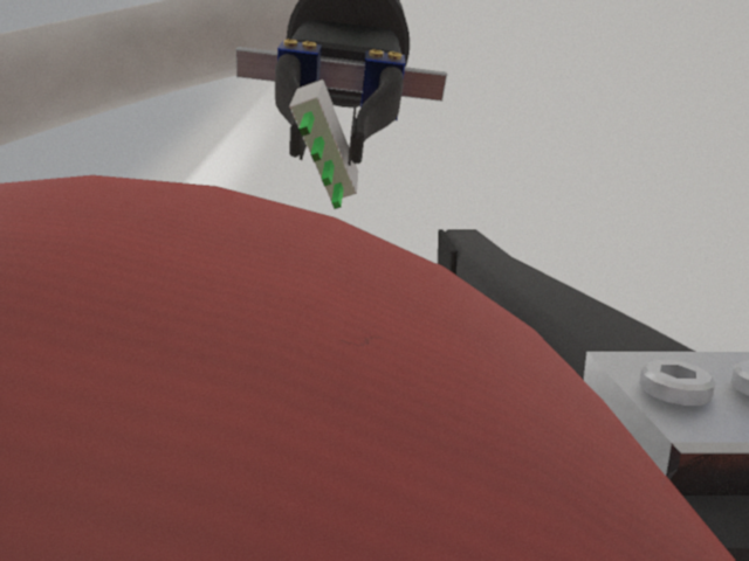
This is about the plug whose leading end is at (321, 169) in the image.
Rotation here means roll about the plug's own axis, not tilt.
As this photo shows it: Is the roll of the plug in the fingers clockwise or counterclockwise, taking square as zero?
counterclockwise
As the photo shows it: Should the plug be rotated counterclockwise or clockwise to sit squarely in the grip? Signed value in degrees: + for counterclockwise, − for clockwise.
-25.8
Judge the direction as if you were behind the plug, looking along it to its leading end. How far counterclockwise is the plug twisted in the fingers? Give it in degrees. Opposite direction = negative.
-25.8
